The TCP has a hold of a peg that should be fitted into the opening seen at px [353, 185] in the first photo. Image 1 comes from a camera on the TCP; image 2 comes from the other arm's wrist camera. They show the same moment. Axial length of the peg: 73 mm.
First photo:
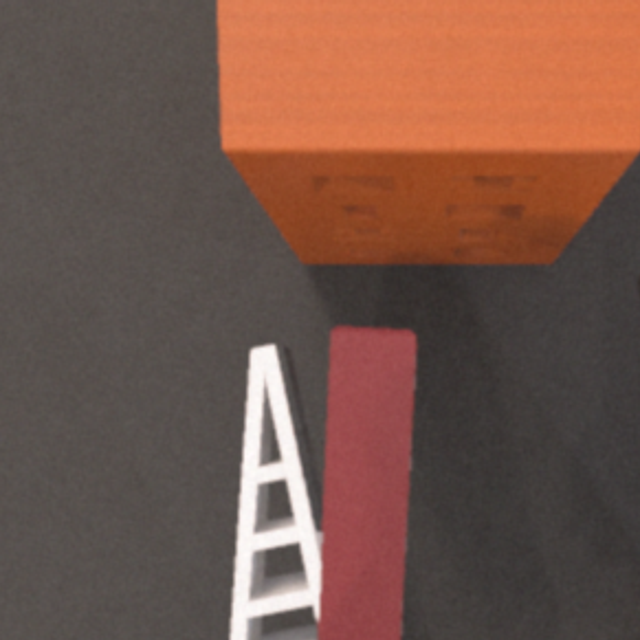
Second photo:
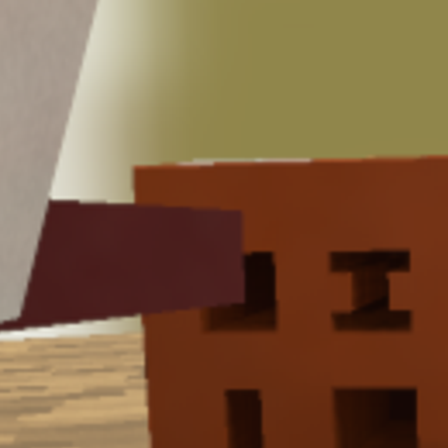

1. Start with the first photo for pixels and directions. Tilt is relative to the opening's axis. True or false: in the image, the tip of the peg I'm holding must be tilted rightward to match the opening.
False

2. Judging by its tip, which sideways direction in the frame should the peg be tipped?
Left

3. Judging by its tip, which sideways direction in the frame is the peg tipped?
Right

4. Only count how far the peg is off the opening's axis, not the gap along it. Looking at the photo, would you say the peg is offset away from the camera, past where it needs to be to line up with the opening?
No

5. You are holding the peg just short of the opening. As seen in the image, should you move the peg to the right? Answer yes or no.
No

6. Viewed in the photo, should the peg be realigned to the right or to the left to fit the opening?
Left

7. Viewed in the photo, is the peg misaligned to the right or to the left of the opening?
Right

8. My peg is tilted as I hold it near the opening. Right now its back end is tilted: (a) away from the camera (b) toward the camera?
b

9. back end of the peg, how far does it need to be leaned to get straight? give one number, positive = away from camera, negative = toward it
+3°

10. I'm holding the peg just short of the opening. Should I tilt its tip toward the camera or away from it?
Toward the camera.
